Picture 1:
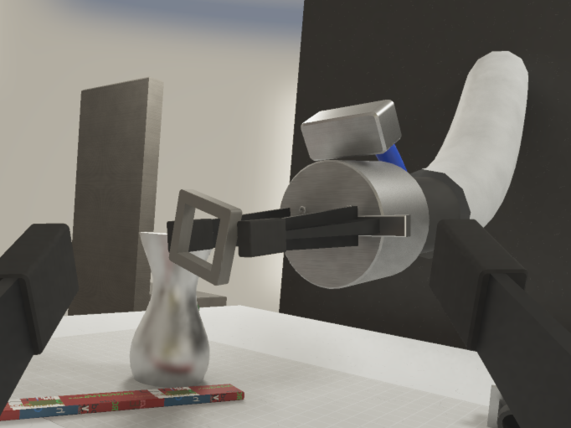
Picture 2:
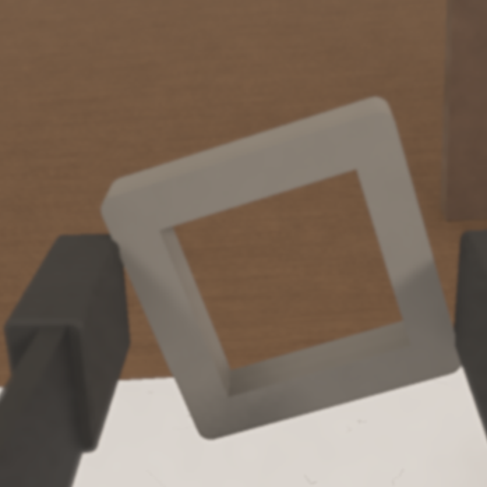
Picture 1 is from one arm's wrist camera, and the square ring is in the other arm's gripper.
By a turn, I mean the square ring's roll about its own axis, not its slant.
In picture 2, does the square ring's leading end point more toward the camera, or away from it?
Away
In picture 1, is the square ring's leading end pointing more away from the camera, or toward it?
Toward
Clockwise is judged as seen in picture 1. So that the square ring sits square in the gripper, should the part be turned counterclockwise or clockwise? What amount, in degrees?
Counterclockwise, 17 degrees
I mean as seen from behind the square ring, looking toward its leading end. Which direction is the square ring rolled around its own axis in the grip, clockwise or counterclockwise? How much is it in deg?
Counterclockwise, 17 degrees
